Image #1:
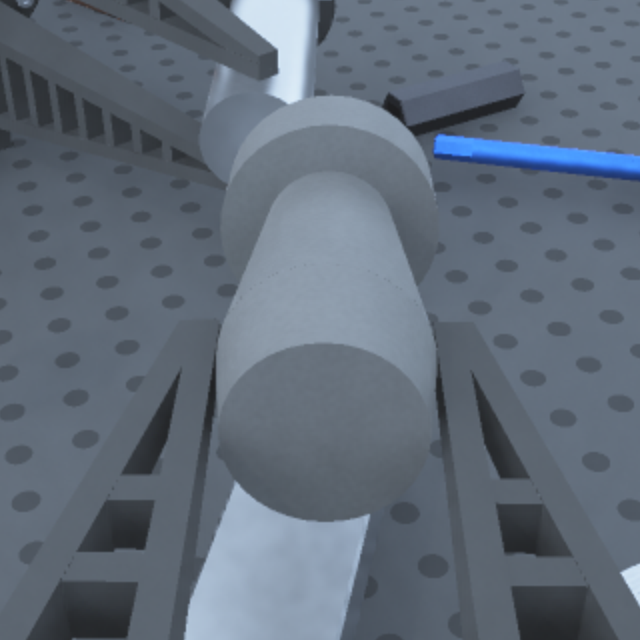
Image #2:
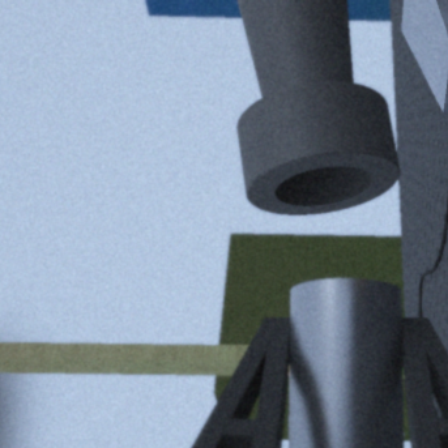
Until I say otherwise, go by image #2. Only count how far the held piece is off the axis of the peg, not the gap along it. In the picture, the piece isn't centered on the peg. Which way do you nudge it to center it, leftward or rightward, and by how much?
Rightward, 4.3 mm
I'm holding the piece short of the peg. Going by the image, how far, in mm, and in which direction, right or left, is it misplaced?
4.3 mm, left
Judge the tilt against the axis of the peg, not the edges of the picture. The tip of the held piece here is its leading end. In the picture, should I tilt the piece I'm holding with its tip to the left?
Yes
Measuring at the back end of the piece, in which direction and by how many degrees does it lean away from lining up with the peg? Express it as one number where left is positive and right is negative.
+9°
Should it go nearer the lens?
Yes
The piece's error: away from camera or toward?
Away from the camera.
